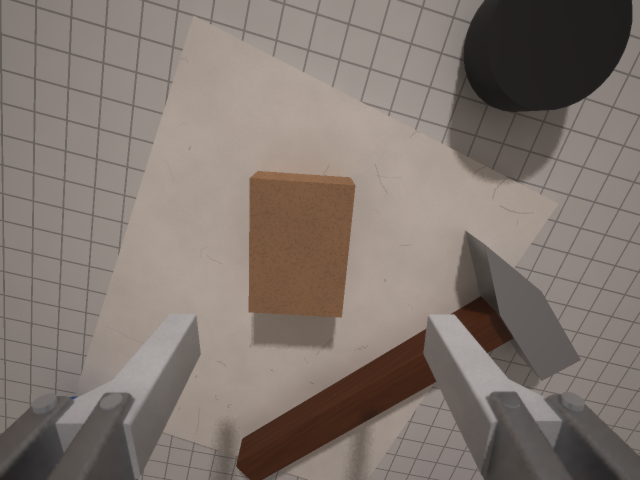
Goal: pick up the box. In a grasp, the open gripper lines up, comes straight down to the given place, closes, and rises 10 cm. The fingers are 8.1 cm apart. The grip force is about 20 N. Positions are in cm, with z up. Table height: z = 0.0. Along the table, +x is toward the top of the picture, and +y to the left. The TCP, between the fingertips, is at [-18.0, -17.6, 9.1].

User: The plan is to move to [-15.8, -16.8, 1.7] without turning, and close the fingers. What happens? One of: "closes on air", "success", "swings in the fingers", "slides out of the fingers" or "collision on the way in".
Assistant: success

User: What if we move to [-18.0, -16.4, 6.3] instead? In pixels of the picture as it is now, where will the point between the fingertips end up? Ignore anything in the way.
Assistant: [286, 298]

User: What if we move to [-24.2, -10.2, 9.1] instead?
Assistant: [133, 467]
